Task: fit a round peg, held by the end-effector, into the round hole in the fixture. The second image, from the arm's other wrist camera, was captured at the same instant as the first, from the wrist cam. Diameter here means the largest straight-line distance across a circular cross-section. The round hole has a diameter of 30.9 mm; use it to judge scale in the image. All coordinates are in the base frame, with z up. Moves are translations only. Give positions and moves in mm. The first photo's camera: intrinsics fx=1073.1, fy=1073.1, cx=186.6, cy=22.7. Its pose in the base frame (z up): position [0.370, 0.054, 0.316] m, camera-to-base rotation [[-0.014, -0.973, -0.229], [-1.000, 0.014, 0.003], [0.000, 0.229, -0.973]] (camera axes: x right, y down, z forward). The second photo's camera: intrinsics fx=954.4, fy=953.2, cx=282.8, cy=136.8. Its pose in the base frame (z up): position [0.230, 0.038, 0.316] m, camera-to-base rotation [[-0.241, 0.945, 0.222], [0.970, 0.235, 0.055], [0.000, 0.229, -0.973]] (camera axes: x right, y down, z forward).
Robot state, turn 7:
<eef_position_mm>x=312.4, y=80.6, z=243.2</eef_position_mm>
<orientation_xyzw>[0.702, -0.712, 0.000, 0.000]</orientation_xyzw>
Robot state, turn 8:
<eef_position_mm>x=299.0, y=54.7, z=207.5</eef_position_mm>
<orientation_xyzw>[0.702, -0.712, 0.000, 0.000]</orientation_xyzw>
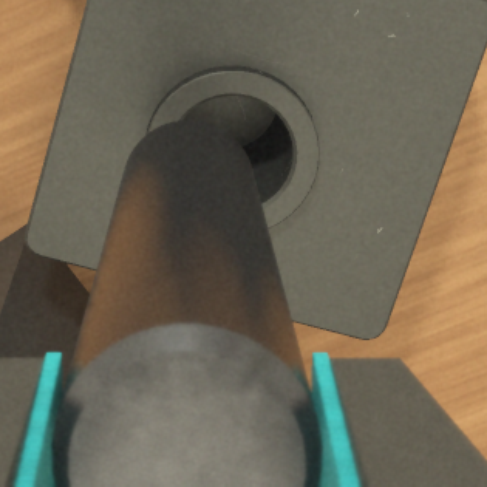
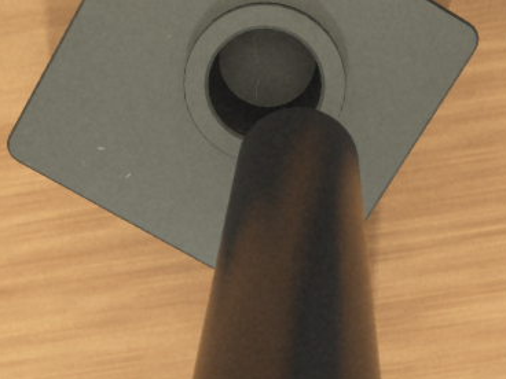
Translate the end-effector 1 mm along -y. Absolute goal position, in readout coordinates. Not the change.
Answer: x=299.0, y=53.7, z=207.5
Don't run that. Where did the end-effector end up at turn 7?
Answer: x=312.4, y=80.6, z=243.2
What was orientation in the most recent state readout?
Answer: [0.702, -0.712, 0.000, 0.000]
